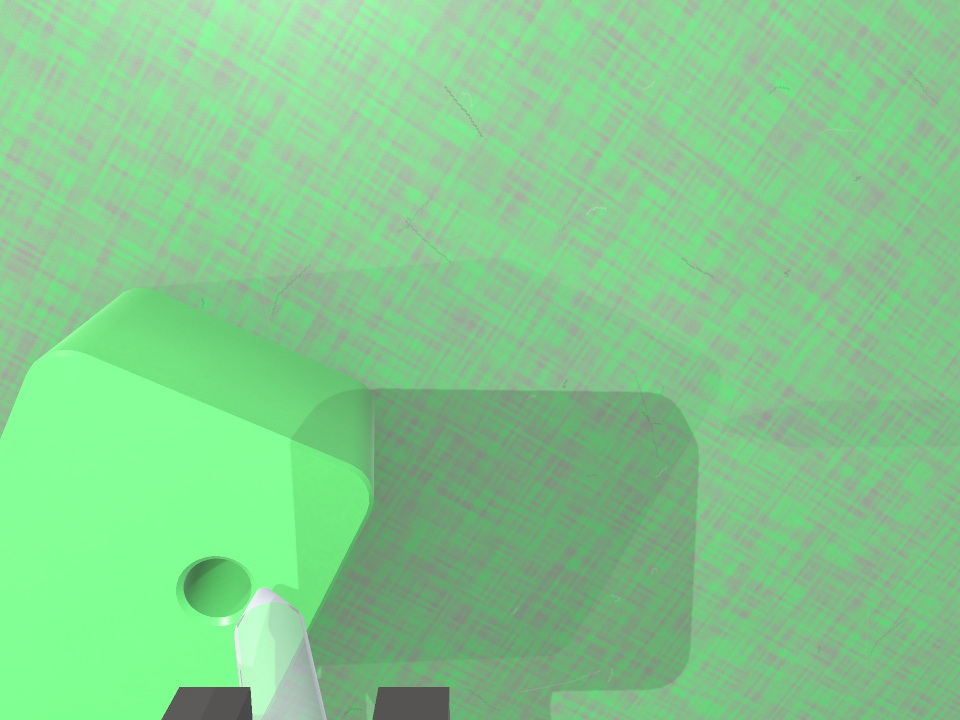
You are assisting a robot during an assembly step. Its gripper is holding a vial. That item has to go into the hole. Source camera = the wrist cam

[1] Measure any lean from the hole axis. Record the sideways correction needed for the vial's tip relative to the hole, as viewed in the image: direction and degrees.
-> Right, 13°
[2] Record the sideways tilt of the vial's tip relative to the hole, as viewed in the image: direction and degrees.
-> Left, 13°
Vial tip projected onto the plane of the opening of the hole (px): [271, 559]
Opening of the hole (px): [216, 591]
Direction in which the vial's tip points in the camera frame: [-0.31, -0.37, 0.88]
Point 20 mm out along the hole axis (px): [190, 671]
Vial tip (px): [263, 594]
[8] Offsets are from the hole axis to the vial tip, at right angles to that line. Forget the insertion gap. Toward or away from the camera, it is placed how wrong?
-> Too much toward the camera
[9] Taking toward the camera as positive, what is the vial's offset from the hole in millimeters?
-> 7.3 mm
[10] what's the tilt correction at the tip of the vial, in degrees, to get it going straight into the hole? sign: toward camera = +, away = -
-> -2°
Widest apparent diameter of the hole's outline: 69 px
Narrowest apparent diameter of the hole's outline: 59 px
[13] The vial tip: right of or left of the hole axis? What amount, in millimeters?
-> 6.6 mm right
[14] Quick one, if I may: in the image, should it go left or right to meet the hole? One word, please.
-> left
